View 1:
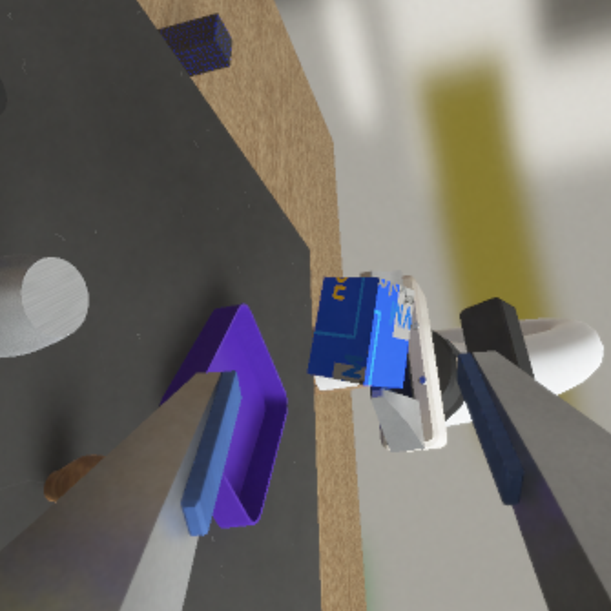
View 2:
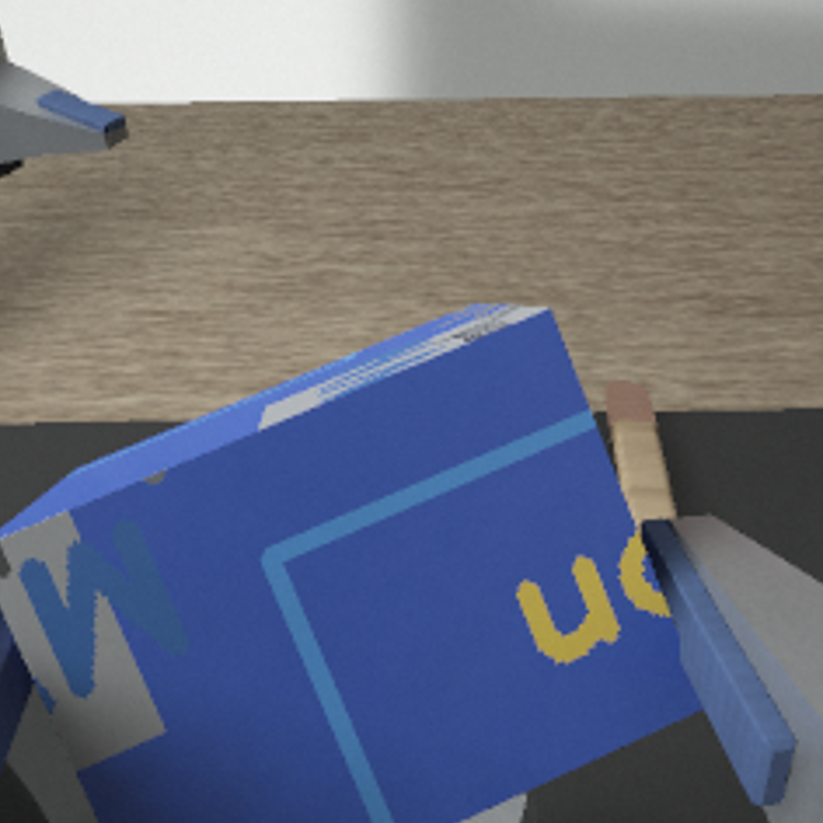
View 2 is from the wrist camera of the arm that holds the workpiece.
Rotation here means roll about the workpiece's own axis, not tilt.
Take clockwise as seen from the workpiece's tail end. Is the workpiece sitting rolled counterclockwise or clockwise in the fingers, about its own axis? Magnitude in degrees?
counterclockwise, 19 deg

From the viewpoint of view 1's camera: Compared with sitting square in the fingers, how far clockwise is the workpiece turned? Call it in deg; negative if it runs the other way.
+19

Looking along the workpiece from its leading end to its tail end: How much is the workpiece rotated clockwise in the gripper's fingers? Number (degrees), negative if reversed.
+19

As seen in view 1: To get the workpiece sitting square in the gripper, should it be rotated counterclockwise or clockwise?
counterclockwise

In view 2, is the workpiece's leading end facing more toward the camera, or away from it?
away
